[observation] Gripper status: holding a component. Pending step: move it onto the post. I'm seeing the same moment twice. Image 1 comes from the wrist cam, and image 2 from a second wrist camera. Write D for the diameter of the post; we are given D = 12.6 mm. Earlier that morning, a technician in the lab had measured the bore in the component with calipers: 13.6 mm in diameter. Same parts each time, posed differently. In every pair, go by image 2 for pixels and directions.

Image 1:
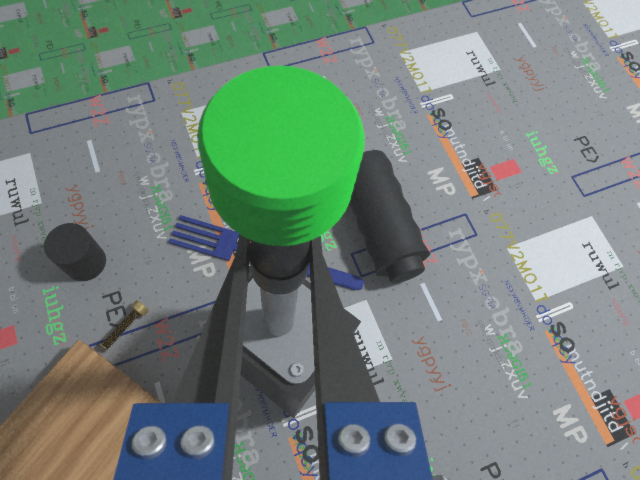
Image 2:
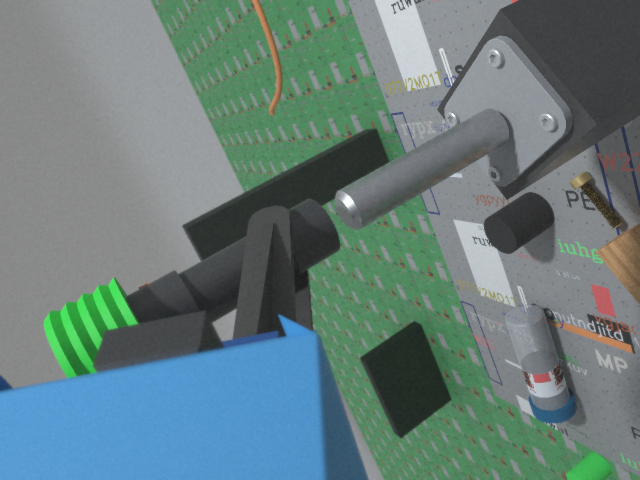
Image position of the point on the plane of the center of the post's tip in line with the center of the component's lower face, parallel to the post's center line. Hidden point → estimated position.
(343, 213)
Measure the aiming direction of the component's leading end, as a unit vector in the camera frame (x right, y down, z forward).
[0.82, -0.48, 0.30]
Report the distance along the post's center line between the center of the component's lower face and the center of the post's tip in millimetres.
7.0 mm

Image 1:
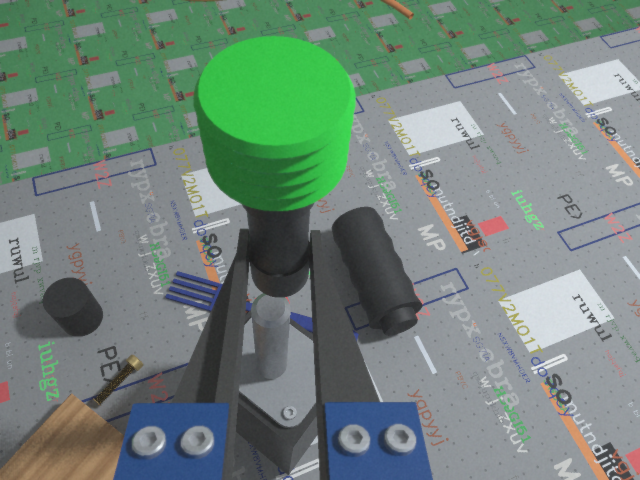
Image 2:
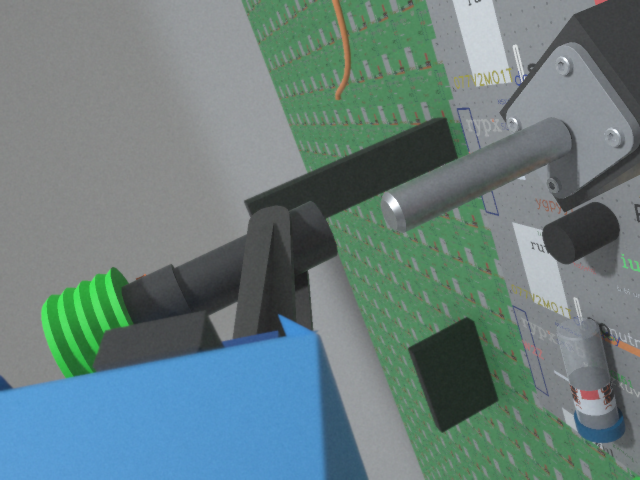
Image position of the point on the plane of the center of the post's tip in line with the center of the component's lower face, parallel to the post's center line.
(381, 201)
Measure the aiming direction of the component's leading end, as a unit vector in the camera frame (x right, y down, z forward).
[0.89, -0.43, 0.18]
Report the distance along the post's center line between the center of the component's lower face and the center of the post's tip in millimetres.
18.2 mm

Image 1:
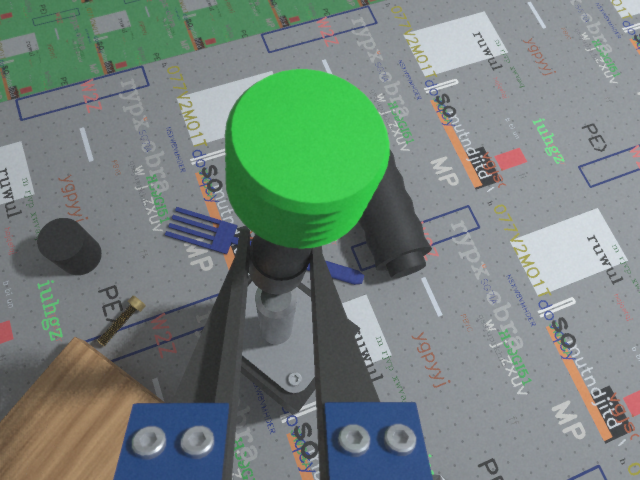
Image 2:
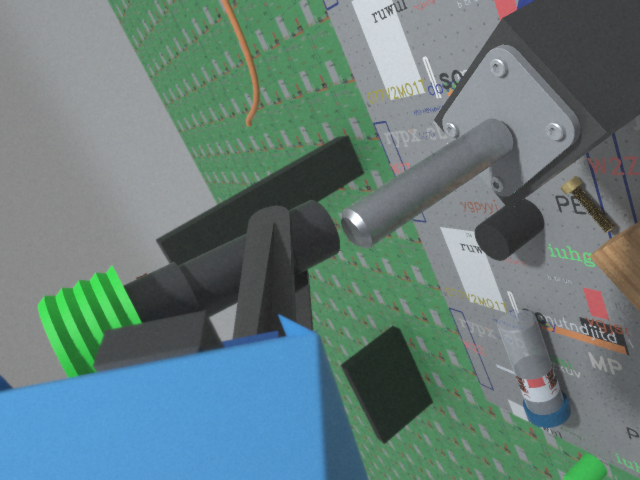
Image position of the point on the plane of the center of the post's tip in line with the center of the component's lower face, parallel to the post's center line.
(334, 220)
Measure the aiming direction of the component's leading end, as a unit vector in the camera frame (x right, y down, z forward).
[0.83, -0.42, 0.35]
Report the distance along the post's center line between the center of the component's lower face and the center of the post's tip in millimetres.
3.7 mm

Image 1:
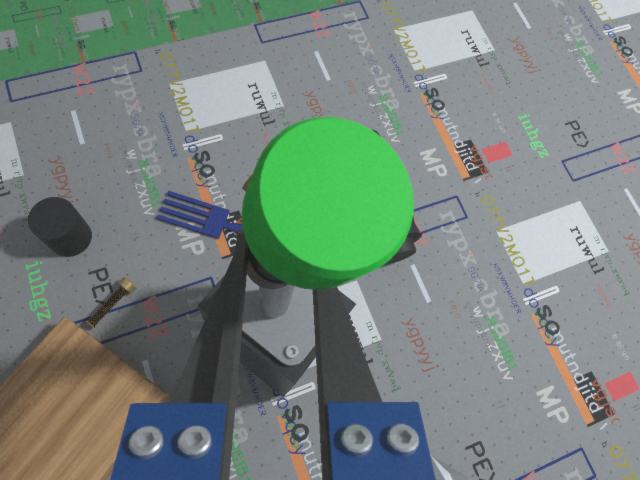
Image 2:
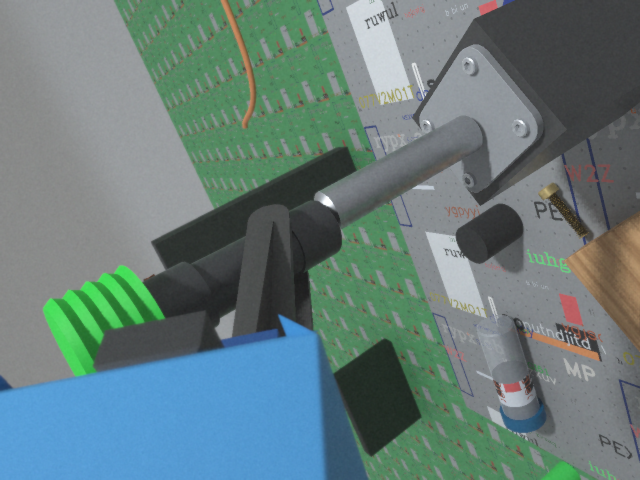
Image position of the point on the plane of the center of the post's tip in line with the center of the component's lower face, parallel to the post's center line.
(327, 224)
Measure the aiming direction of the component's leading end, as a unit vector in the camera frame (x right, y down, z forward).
[0.74, -0.42, 0.52]
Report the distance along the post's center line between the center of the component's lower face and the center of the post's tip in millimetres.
1.6 mm

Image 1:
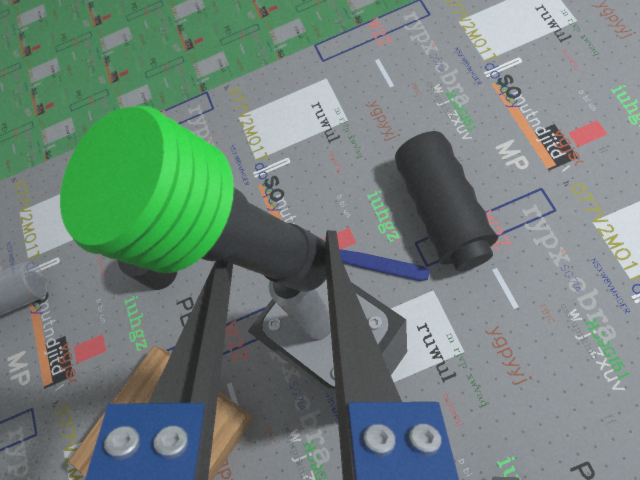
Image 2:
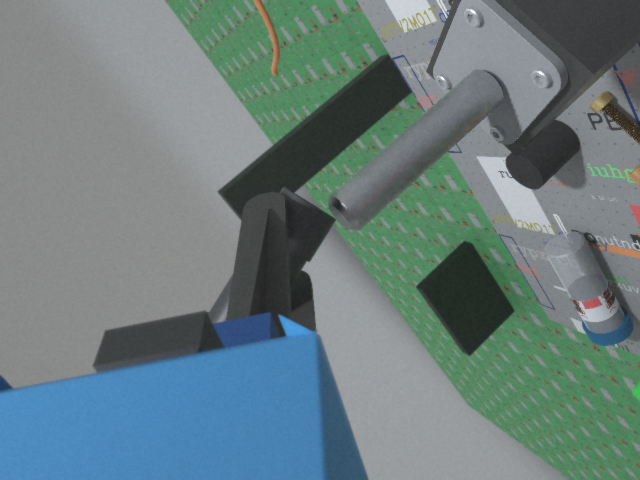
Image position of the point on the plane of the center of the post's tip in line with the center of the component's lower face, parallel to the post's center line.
(320, 194)
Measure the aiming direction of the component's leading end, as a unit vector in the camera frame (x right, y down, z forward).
[0.53, -0.85, -0.04]
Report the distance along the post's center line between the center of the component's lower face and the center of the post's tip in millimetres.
3.7 mm

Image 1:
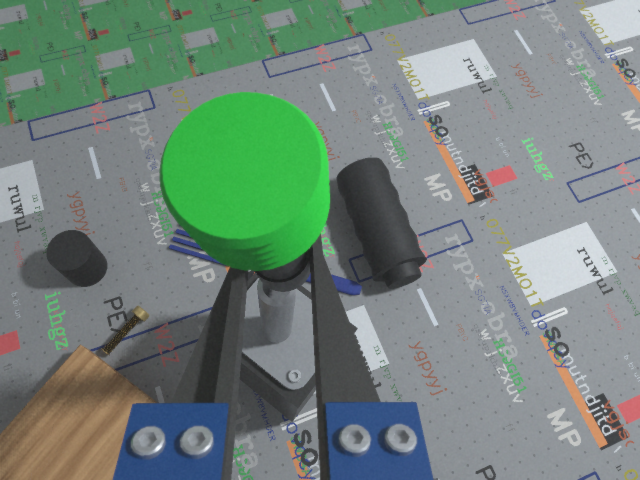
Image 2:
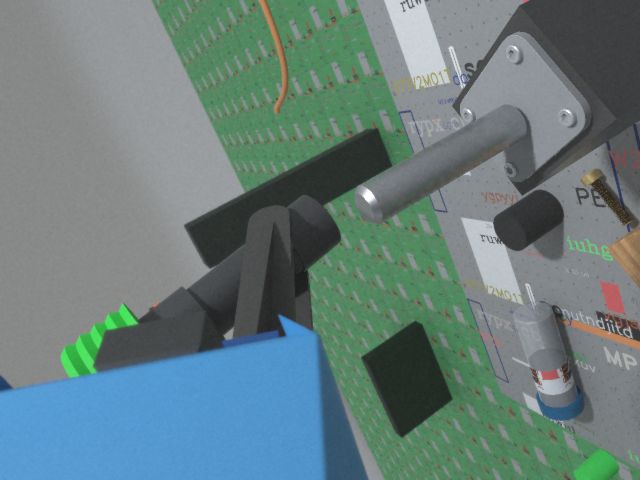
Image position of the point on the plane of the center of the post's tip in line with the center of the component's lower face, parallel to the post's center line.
(357, 198)
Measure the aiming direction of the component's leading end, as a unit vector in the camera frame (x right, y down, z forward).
[0.74, -0.60, 0.30]
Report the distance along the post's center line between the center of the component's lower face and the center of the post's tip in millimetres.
12.4 mm
